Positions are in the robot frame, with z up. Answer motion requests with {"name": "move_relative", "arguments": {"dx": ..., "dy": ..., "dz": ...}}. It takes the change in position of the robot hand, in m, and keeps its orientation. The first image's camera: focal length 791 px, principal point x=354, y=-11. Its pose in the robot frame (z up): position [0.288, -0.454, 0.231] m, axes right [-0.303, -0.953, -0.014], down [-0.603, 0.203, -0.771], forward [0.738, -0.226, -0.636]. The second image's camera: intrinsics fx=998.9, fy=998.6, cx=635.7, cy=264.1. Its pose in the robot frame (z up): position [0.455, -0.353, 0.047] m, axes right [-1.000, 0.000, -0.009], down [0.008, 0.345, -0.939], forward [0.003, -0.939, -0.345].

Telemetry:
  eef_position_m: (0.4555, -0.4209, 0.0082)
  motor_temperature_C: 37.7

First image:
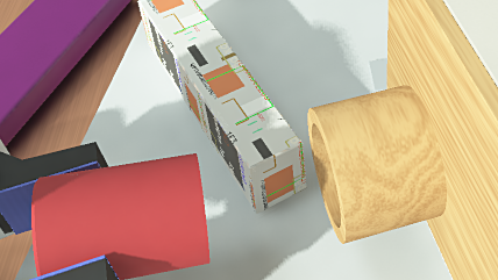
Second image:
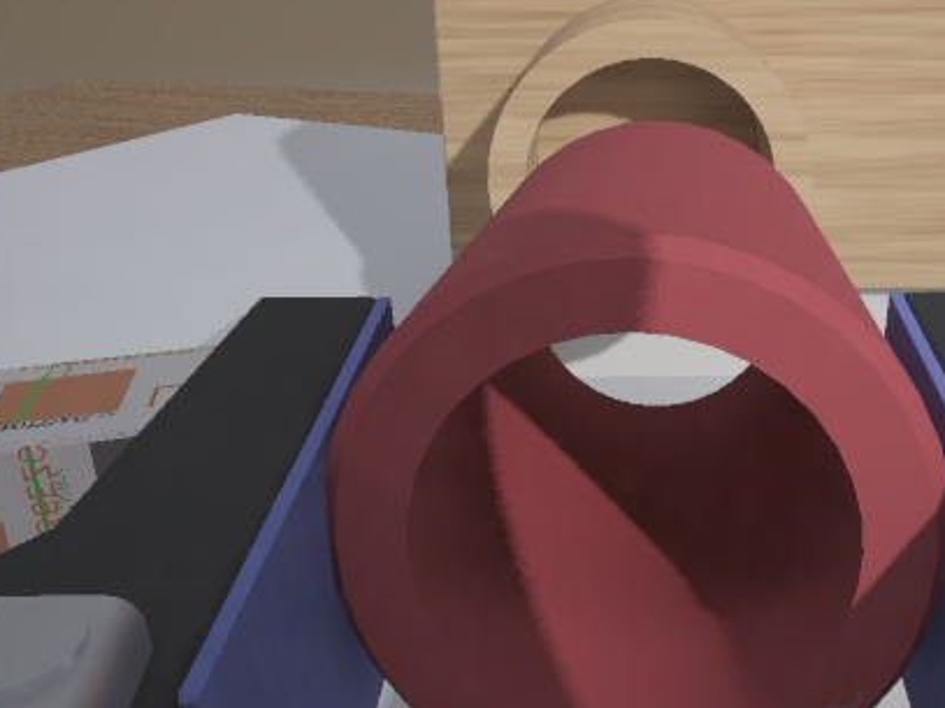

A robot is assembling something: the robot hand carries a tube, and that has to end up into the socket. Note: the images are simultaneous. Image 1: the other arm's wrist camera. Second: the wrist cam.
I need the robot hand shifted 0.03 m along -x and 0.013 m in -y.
{"name": "move_relative", "arguments": {"dx": -0.0300, "dy": -0.0130, "dz": 0.0000}}

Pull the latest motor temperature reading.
37.7 C
